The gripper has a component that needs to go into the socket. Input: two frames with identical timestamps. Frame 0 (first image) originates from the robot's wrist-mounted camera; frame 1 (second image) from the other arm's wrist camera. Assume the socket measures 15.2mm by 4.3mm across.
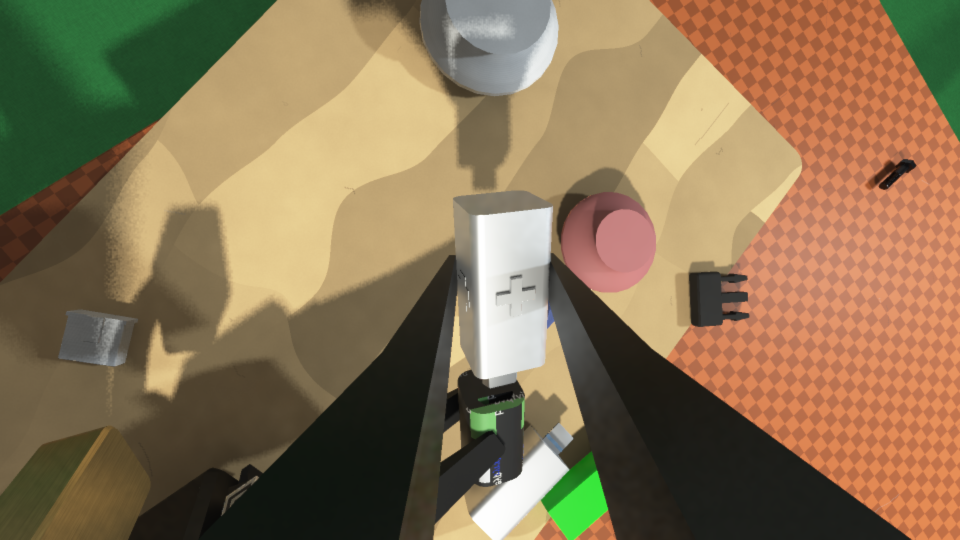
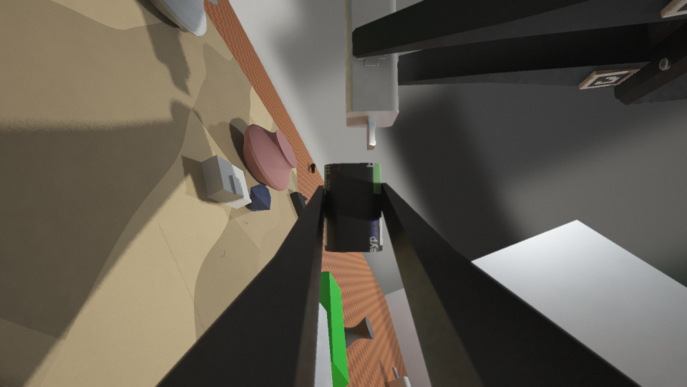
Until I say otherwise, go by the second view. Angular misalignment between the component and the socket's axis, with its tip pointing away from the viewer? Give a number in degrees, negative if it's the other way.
0
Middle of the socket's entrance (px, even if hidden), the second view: [366, 166]
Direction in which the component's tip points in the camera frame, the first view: [0.03, 0.92, 0.39]
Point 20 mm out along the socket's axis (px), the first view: [496, 357]
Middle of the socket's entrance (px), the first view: [496, 398]
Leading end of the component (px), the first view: [501, 382]
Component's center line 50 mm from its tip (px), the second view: [369, 53]
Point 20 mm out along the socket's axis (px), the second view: [365, 128]
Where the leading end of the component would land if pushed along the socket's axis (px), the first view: [501, 402]
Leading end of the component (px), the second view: [371, 147]
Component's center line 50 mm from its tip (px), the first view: [500, 265]

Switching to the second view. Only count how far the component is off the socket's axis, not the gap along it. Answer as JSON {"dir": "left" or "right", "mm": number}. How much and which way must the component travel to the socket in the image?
{"dir": "left", "mm": 2.7}
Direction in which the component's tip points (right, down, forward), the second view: [0.01, 1.00, -0.07]
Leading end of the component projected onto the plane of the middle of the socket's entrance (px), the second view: [371, 166]
